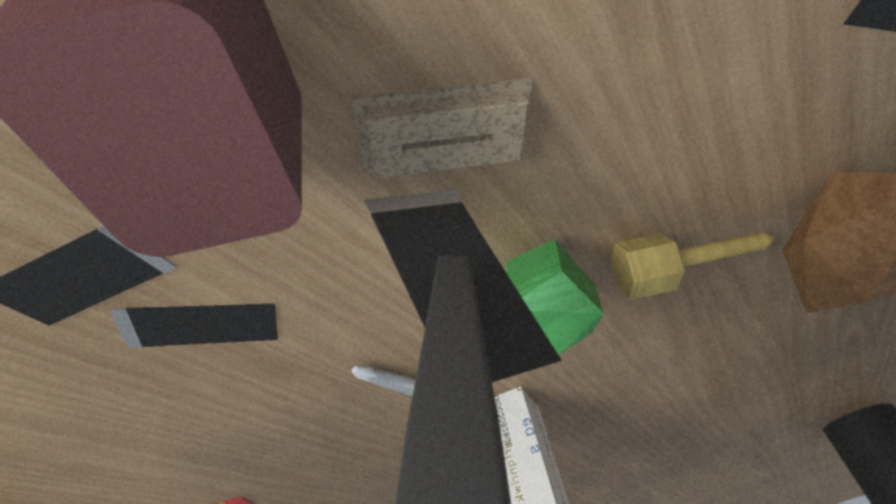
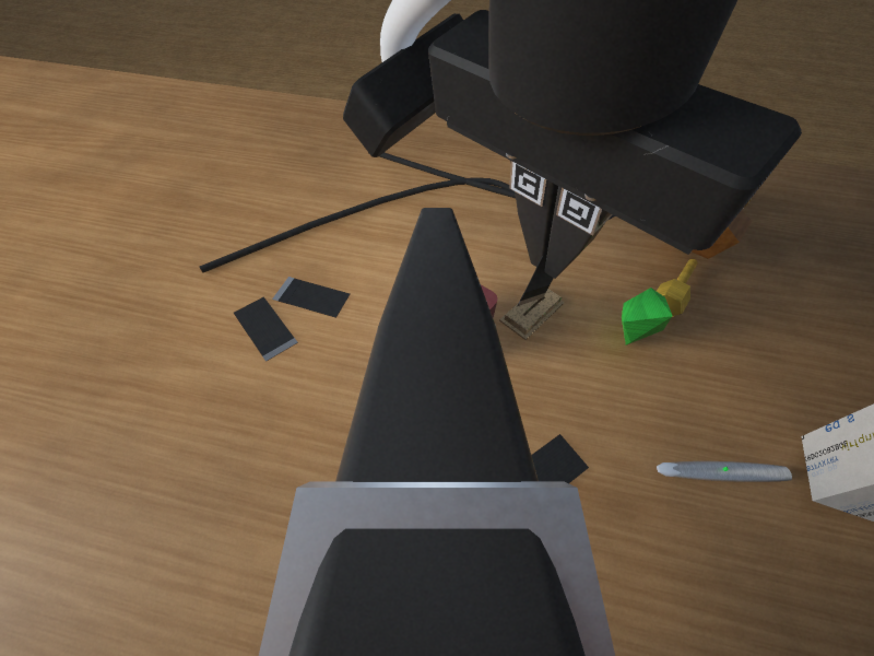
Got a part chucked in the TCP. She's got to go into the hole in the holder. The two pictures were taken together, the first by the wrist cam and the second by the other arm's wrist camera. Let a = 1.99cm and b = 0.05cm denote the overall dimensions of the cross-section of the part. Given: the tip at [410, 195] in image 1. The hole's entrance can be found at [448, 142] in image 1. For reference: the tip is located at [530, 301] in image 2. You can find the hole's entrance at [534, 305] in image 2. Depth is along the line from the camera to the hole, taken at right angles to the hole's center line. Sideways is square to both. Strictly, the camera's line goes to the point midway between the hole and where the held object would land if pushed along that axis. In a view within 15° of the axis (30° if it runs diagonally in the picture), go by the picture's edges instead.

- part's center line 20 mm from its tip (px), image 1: [450, 266]
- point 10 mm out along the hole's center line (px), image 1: [457, 171]
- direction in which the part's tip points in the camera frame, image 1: [-0.41, -0.72, 0.56]
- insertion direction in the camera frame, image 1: [-0.19, -0.75, 0.64]
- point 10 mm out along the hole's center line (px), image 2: [538, 295]
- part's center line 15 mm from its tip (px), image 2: [541, 281]
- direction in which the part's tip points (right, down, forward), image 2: [-0.21, 0.67, 0.71]
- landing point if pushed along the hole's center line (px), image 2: [525, 316]
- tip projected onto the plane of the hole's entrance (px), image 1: [402, 152]
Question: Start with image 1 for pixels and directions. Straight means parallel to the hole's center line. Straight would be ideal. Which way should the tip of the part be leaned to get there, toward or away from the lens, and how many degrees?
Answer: Away from the lens, 4°
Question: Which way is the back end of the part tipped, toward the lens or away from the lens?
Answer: Away from the lens
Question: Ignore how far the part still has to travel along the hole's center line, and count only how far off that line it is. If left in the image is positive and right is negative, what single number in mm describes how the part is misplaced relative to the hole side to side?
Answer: +10.6 mm
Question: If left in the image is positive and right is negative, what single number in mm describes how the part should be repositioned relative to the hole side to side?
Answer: -10.6 mm
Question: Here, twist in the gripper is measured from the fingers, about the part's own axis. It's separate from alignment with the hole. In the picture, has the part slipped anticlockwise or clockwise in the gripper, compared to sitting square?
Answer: clockwise
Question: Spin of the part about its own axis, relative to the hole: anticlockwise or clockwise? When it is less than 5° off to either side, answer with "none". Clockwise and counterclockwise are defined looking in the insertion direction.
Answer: clockwise
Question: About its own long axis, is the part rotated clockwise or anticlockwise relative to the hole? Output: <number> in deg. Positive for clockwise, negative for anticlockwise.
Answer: 14
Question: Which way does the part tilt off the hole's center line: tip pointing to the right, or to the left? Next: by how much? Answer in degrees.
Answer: 13° left
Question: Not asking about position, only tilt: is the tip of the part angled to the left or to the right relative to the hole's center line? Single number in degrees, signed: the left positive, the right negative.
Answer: 13
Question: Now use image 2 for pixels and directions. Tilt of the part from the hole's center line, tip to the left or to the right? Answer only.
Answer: left
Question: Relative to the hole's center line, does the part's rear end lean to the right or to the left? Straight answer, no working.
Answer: right
